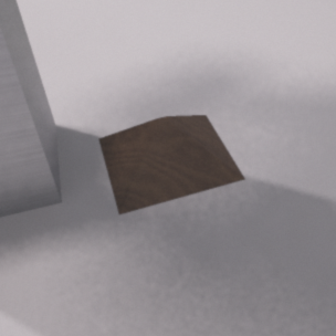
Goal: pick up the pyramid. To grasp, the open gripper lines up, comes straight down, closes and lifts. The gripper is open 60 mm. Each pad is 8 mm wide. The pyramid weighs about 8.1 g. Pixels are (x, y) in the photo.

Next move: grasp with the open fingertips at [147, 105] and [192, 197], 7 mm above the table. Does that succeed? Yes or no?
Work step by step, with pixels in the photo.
Way in: clear.
The fingers overlap it by 11 mm from their tips.
They meet a corner or a slope.
That's too steep for friction to hold.
Answer: No
